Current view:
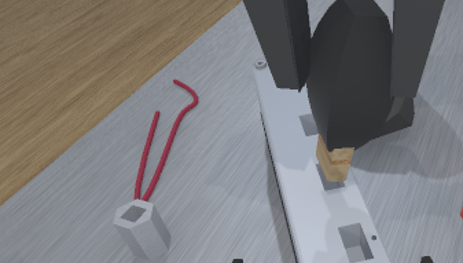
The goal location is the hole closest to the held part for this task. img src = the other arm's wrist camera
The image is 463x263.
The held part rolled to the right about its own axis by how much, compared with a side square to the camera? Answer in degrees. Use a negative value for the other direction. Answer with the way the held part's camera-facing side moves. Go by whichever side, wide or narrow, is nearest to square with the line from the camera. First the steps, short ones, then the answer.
Across its tip, its midline runs from [321, 168] to [338, 167]
Square to the camera, that would run from [321, 166] to [339, 170]
So it's rolled about 25° to the right
Answer: 25

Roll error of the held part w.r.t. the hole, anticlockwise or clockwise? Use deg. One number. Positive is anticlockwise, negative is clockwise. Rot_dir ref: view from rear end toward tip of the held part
4

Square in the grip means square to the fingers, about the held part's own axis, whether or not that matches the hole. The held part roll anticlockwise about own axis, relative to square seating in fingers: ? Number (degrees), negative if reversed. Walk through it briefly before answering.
Across its tip, its midline runs from [321, 168] to [338, 167]
Square in the fingers, that would run from [321, 165] to [339, 170]
So it's rolled about 32° anticlockwise
Answer: 32

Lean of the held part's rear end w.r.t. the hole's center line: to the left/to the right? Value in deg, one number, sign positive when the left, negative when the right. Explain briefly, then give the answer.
Tip at [330, 168]
50 mm back along its center line: [355, 45]
If it were straight, that would be at [320, 44]
The difference has a component of 34.6 px to the right
At about 3.14 px/mm, that's 34.6 / 3.14 = 11.0 mm
Its rear end leans asin(11.0 / 50) = 13° that way, so its tip points to the left
Answer: -13

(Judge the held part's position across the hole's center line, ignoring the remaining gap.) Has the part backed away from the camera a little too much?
No

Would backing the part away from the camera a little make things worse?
No
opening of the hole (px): [330, 175]
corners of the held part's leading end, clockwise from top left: [316, 155], [332, 154], [345, 180], [327, 182]
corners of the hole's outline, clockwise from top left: [315, 164], [334, 160], [345, 186], [324, 191]
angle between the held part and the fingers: 14°
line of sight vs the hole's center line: 50°
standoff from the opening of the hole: 8.8 mm
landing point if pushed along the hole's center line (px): [331, 184]
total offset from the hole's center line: 6.0 mm
